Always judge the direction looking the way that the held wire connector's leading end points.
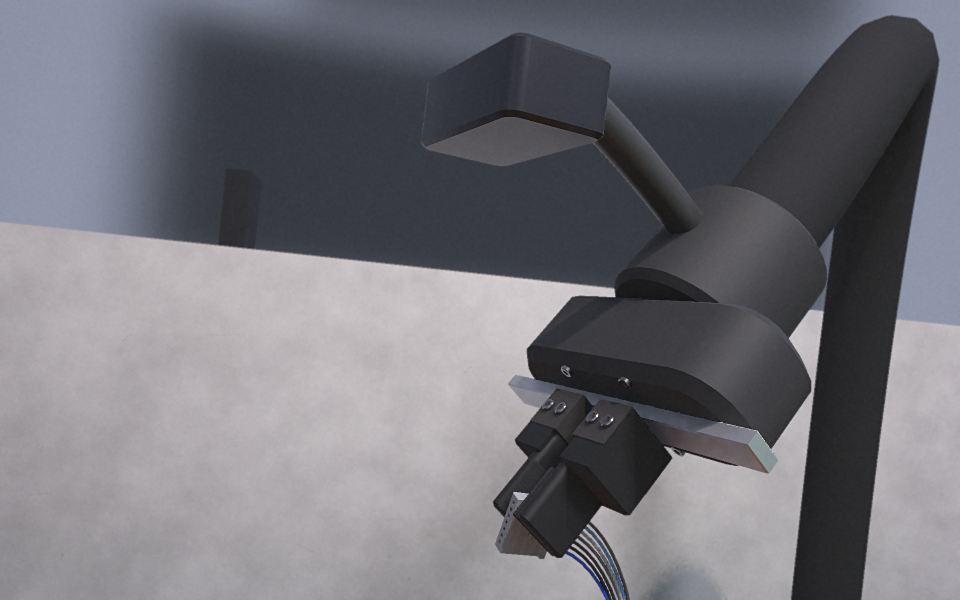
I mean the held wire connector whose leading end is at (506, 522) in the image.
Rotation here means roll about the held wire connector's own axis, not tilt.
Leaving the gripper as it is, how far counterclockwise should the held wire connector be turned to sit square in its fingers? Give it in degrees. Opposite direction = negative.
-17
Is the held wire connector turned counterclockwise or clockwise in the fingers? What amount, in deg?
17° counterclockwise
